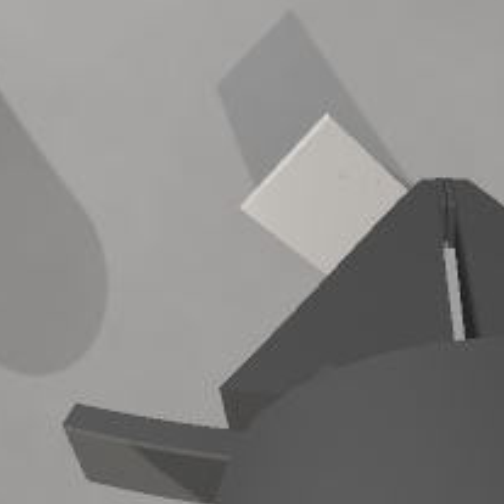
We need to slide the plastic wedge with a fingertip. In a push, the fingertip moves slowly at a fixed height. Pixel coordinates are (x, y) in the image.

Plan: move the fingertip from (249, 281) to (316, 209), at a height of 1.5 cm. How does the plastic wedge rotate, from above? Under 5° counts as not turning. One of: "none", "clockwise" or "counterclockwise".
none
